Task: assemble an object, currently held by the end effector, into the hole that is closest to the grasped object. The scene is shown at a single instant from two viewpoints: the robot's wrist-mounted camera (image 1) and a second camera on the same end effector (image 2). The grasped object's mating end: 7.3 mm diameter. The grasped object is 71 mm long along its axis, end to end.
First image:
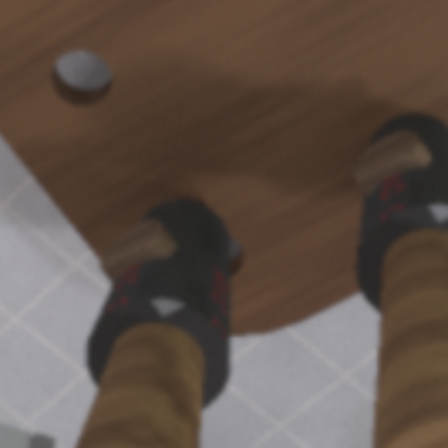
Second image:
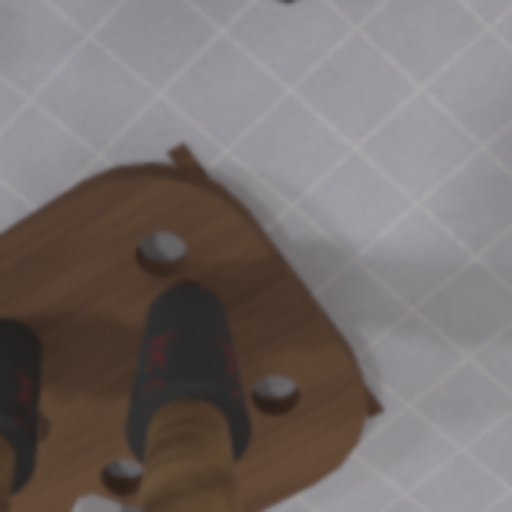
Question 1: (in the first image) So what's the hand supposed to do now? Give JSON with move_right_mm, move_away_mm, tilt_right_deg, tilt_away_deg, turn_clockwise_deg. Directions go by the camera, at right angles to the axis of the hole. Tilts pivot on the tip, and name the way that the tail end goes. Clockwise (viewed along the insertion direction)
{"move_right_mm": 4.2, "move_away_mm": 6.5, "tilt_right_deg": 3, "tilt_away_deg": 1, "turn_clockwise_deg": 0}
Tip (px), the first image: (187, 218)
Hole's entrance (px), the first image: (215, 256)
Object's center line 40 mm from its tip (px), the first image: (150, 398)
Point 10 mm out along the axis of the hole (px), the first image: (212, 298)
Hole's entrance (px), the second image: (161, 255)
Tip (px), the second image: (186, 298)
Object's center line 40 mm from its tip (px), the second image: (188, 465)
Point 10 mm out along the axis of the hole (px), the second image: (157, 289)
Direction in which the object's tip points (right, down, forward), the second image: [-0.08, -0.61, 0.79]
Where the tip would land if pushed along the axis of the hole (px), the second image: (187, 293)
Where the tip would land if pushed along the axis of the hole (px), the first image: (188, 212)
